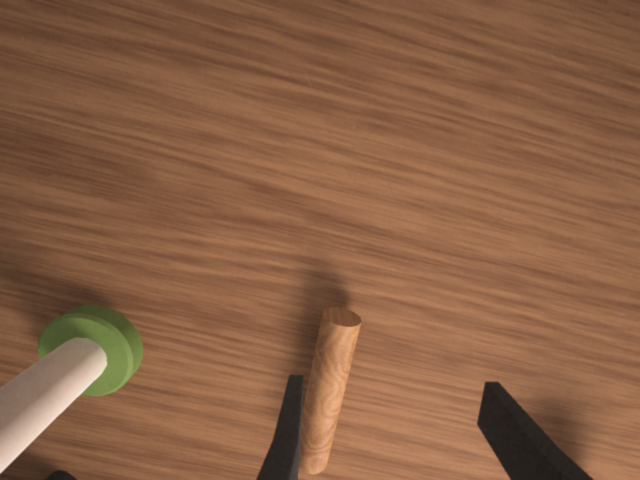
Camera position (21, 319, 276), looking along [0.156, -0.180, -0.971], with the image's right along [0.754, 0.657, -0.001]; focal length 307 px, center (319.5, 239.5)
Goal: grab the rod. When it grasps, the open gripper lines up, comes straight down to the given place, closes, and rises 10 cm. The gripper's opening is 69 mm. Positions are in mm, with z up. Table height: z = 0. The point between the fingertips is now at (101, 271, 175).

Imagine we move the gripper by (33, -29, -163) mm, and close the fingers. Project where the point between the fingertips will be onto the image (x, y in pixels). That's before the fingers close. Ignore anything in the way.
(356, 309)

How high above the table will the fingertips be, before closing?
12 mm

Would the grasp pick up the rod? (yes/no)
no

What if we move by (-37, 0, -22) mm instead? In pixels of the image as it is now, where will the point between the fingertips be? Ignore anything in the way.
(319, 315)

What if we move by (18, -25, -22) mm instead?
(371, 421)

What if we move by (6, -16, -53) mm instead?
(359, 355)

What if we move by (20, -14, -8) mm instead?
(398, 433)
